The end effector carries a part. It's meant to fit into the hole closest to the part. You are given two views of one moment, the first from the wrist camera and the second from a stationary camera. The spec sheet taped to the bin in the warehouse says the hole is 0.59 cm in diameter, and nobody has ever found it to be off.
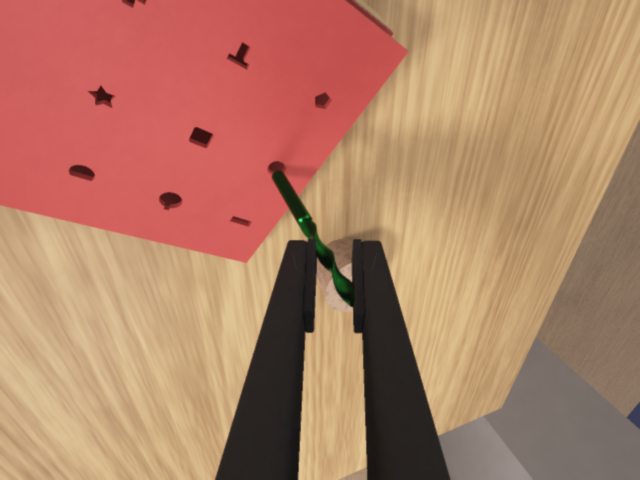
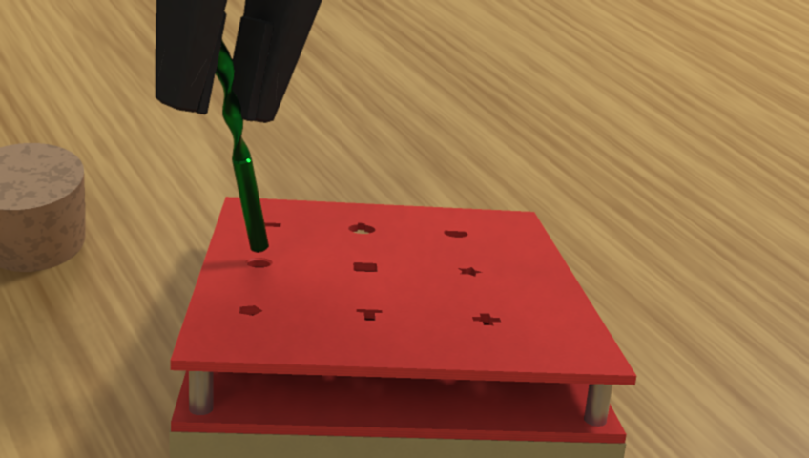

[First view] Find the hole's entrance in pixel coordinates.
(276, 168)

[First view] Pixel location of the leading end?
(277, 175)

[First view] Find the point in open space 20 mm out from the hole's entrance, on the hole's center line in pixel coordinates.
(283, 207)

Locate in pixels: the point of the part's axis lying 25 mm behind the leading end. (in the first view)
(305, 221)

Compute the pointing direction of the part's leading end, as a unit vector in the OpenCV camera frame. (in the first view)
[-0.43, -0.68, 0.60]

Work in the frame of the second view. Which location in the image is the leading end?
(259, 248)

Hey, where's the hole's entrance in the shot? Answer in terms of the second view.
(258, 262)

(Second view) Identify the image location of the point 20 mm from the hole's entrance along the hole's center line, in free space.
(260, 188)

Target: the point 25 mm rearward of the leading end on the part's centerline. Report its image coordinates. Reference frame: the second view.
(242, 160)

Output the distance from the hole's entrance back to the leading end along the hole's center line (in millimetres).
3.8

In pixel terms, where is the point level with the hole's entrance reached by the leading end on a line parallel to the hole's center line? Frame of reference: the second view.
(259, 262)

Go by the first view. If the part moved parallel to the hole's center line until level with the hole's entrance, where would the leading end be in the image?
(276, 168)

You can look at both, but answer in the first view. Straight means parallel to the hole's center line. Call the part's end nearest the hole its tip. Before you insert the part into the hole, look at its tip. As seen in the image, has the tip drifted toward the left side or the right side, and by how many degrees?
The left side, 13.9 degrees

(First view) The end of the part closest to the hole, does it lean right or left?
It leans left.

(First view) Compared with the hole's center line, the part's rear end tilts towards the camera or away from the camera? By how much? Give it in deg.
0.7° towards

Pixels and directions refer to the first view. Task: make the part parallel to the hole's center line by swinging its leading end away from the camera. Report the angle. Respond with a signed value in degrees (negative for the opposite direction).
-0.7

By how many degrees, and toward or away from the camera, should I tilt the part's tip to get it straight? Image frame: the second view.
8.3 degrees, toward the camera.

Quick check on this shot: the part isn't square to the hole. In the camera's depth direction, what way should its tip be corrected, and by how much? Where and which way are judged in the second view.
Toward the camera, 8.3°
